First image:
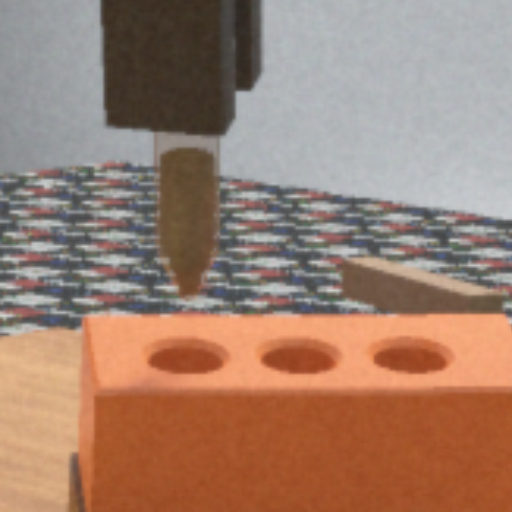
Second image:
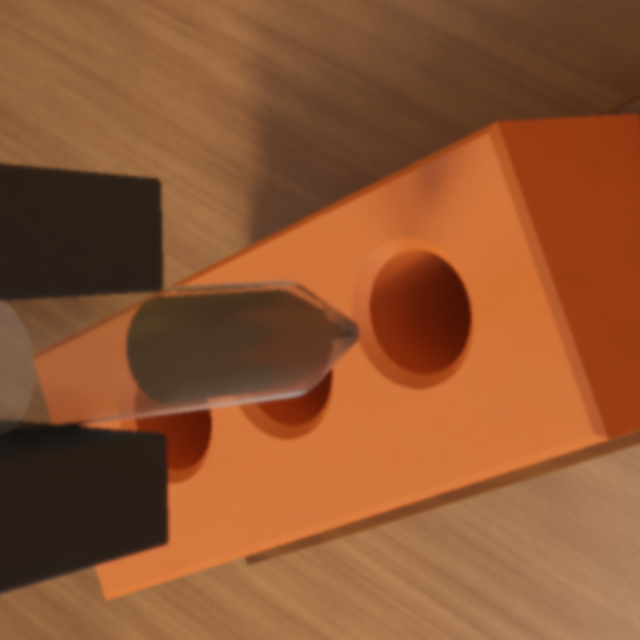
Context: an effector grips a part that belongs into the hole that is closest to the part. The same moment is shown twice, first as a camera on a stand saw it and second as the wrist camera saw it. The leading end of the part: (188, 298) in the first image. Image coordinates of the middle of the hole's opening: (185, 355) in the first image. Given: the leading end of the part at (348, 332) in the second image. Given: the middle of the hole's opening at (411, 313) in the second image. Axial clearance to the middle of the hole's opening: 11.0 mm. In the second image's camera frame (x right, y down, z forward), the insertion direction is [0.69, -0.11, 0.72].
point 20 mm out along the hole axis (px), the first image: (190, 254)
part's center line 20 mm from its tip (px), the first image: (187, 198)
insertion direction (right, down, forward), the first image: [-0.05, 0.94, 0.34]
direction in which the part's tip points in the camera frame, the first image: [0.00, 0.92, 0.39]
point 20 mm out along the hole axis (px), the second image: (290, 336)
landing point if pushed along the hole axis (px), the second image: (412, 320)
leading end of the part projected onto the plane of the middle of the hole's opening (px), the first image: (186, 353)

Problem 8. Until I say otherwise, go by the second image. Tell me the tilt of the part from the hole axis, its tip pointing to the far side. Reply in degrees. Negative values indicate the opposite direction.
3

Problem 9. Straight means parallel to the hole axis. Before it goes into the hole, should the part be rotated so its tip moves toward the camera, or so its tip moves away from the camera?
It should be rotated so its tip moves toward the camera.

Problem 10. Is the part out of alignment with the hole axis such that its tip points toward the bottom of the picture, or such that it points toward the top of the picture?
down

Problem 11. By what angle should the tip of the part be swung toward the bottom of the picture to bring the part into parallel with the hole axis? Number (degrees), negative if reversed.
-3
